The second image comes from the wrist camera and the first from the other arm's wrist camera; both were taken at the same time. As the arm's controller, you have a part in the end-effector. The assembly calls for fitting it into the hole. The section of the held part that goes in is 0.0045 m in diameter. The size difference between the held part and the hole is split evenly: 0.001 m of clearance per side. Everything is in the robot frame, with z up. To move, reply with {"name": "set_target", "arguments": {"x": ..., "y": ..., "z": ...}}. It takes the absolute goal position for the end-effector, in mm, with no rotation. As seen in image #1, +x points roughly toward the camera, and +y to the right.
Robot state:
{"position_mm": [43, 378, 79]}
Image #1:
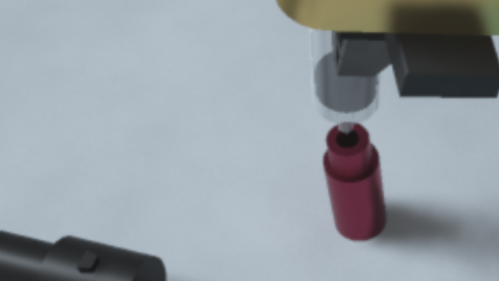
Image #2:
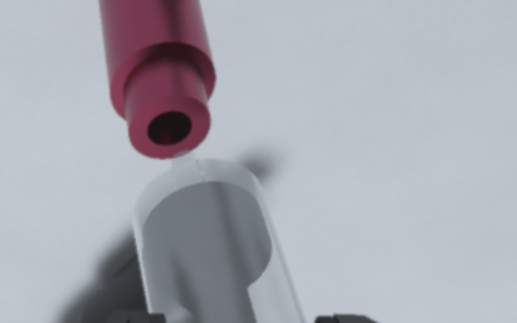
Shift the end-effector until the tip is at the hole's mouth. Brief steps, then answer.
Now at [43, 378, 79]
Move by [-1, 0, -6]
x: 43 - 1 = 42
y: 378 + 0 = 378
z: 79 - 6 = 73
Answer: {"name": "set_target", "arguments": {"x": 42, "y": 378, "z": 73}}
